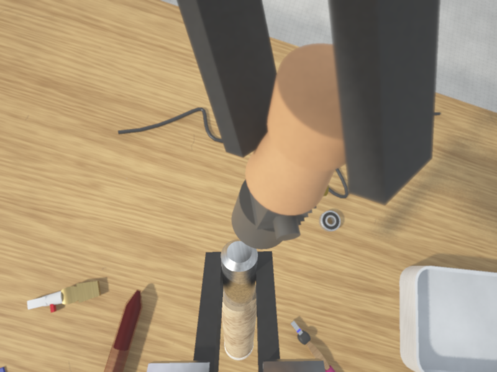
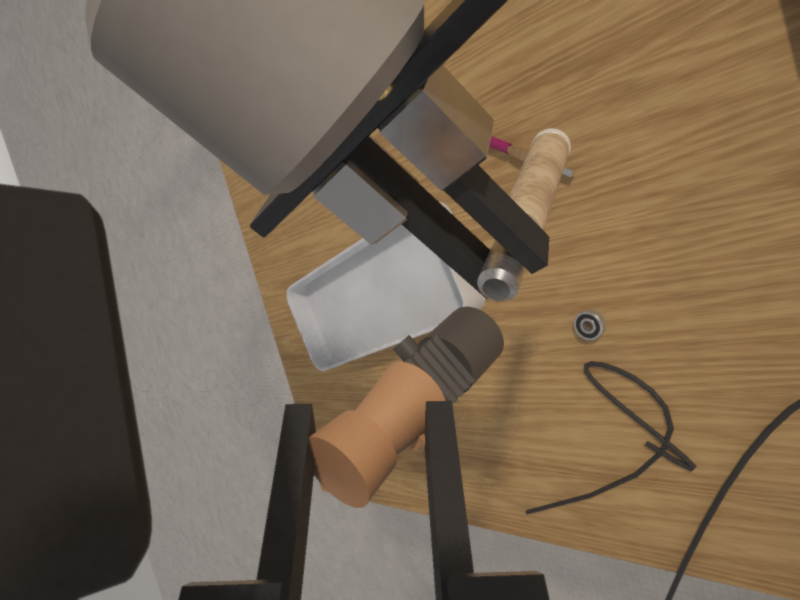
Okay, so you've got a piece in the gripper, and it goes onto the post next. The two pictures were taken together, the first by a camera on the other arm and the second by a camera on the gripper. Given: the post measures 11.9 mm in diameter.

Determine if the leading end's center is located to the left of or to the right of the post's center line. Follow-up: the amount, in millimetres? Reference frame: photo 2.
Left, 0.7 mm
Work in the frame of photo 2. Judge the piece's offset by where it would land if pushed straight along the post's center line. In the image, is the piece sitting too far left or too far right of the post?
Left
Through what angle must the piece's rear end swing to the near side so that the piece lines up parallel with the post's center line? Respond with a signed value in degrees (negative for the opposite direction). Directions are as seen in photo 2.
-1
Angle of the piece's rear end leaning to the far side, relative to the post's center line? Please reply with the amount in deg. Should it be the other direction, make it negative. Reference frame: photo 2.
-1
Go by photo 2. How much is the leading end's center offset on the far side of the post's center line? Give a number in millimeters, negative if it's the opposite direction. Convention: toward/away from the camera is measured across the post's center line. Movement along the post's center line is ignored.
7.0
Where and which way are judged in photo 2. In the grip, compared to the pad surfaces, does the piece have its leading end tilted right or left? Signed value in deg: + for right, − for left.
39
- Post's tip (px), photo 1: x=239, y=251
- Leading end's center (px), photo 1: x=260, y=220
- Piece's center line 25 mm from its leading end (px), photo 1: x=281, y=184
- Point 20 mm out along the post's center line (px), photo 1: x=239, y=214
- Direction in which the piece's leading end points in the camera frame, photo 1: [-0.18, 0.43, 0.89]
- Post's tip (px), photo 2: x=496, y=289
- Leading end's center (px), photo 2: x=476, y=333
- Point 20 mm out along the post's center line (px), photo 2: x=478, y=335
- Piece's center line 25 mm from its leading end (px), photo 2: x=424, y=385
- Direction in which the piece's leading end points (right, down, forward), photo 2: [0.59, -0.46, 0.66]
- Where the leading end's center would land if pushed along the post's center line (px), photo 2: x=487, y=305
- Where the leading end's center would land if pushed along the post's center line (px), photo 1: x=258, y=243
